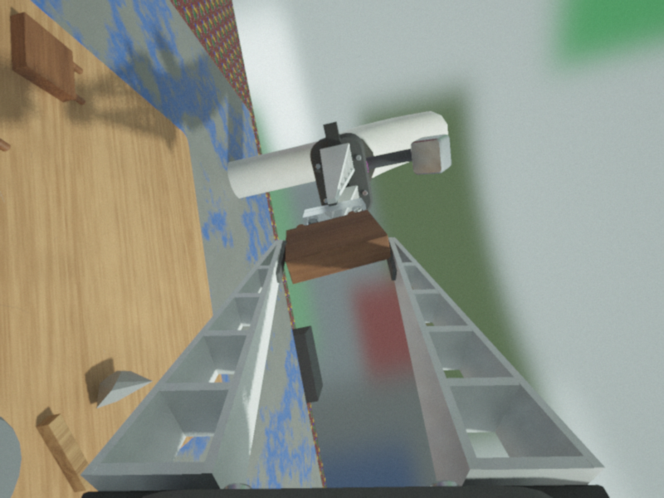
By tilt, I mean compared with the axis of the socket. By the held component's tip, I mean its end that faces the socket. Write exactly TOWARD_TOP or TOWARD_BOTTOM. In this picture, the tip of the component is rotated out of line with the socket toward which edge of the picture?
TOWARD_TOP

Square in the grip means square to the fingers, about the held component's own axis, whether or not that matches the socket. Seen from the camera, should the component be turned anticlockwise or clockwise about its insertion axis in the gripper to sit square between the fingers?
Clockwise

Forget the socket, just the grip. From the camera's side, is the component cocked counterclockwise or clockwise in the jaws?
counterclockwise

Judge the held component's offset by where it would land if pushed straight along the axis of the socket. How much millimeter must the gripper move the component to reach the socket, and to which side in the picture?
5.9 mm to the right

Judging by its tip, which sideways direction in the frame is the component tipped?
Left

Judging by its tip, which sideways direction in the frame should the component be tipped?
Right

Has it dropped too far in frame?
No

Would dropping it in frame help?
Yes
